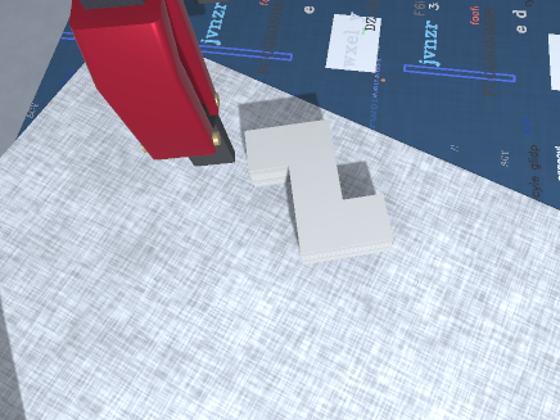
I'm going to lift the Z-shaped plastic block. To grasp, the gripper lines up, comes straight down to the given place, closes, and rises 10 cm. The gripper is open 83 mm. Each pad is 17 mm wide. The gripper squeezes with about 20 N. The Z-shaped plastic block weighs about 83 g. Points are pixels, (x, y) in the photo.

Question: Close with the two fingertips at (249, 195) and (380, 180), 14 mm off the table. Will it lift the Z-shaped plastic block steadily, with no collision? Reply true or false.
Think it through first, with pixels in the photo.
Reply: Way in: clear.
The fingers overlap it by 10 mm from their tips.
Width at the pads: 29 mm
Once gripped, the pads press on it head-on.
Weight: about 83 g
Center of mass: (316, 190), 1 mm horizontally from the middle of where it's gripped
The pads can hold that.
Answer: true
